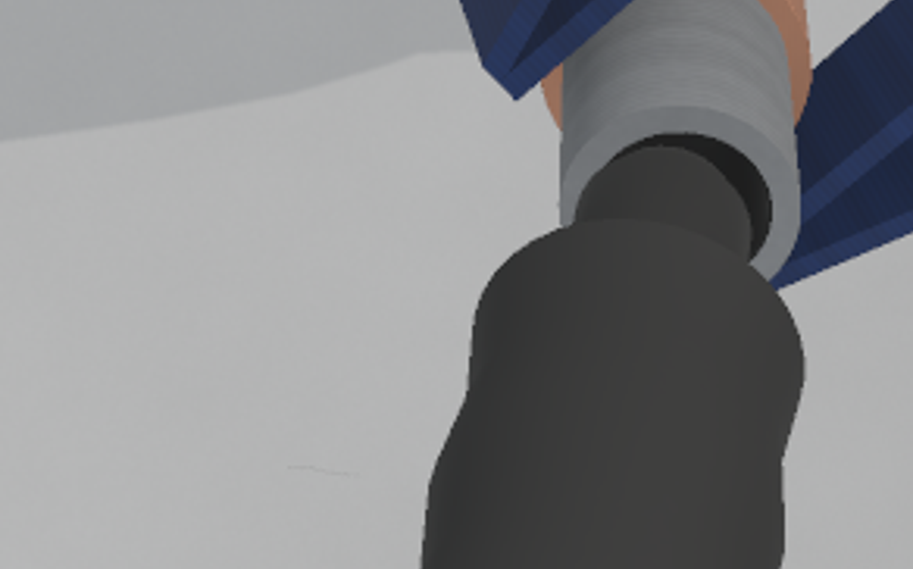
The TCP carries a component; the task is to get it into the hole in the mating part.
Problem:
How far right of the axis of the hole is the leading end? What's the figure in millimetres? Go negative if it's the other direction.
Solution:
-0.7

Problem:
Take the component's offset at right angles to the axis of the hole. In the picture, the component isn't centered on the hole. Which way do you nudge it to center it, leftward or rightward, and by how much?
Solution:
Rightward, 0.7 mm

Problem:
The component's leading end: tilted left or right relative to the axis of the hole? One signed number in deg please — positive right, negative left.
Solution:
+7

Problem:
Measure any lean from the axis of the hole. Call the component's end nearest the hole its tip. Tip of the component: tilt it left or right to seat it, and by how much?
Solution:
Left by 7°

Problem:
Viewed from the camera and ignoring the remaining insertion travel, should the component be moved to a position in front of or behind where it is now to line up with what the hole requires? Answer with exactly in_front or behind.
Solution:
behind
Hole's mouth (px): (680, 213)
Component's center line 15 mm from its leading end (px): (638, 360)
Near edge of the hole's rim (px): (678, 135)
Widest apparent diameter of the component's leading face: 133 px
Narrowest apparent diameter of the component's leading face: 111 px
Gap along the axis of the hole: 2.9 mm
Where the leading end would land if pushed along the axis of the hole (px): (667, 176)
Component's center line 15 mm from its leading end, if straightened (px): (672, 358)
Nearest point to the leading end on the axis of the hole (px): (681, 240)
